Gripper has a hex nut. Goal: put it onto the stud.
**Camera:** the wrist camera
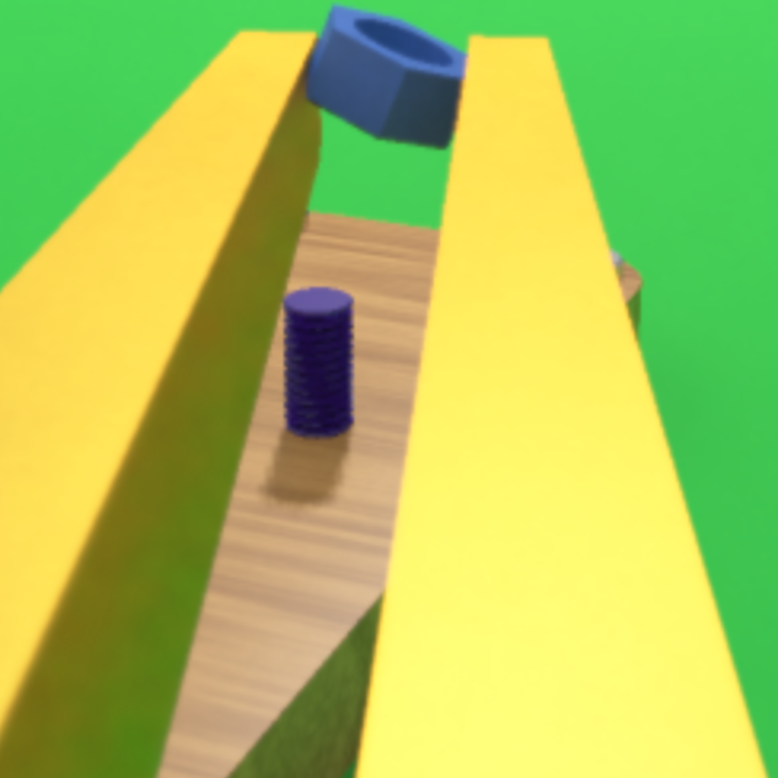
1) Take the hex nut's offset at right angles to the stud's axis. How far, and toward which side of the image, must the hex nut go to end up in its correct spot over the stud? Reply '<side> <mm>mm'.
left 4.1mm
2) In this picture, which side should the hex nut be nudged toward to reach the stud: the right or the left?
It should be nudged toward the left.
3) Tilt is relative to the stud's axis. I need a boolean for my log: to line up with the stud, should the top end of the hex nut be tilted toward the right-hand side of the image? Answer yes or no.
no
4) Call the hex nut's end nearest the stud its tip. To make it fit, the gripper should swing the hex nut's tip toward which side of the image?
Right
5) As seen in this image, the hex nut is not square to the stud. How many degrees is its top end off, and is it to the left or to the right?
21.2 degrees, to the right
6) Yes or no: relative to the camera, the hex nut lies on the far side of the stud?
No
